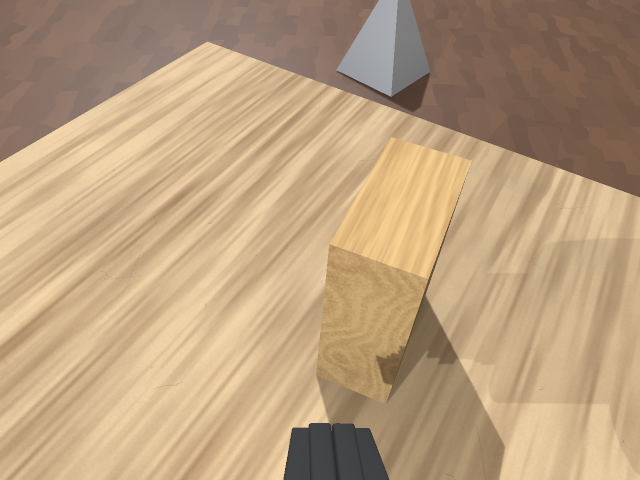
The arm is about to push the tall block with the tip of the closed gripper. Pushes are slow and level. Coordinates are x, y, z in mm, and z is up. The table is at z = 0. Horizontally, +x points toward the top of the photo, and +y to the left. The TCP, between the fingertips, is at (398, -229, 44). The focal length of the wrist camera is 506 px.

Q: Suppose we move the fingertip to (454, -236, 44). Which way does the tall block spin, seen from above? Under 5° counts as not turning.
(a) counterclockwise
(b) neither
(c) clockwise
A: c

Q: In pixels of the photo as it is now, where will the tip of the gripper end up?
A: (349, 274)

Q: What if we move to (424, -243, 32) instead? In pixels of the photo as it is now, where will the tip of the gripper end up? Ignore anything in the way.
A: (370, 377)
